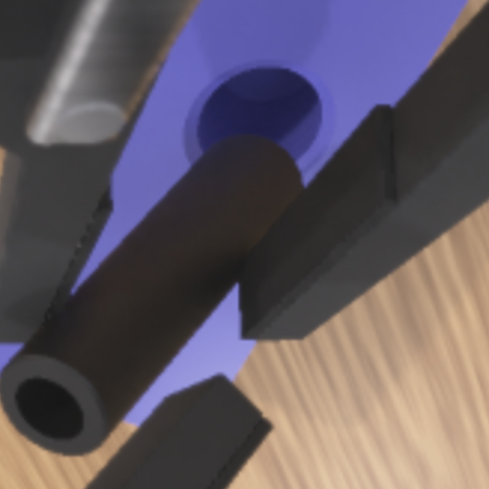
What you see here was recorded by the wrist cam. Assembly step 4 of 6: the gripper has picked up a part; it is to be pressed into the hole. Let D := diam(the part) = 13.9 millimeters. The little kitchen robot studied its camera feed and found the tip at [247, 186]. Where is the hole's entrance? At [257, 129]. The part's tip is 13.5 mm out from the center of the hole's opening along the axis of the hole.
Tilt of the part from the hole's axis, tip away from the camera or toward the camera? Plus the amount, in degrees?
4° toward
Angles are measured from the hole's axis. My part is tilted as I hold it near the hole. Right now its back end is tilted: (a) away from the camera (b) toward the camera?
a
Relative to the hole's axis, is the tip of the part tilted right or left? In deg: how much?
20° right
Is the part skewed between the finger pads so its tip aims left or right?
Right
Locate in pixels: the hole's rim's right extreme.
[320, 130]
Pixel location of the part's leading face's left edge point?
[194, 174]
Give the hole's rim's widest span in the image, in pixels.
130
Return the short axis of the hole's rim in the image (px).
106
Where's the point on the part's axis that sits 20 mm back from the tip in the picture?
[170, 273]
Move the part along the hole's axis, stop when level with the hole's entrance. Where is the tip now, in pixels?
[256, 136]
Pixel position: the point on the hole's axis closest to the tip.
[248, 179]
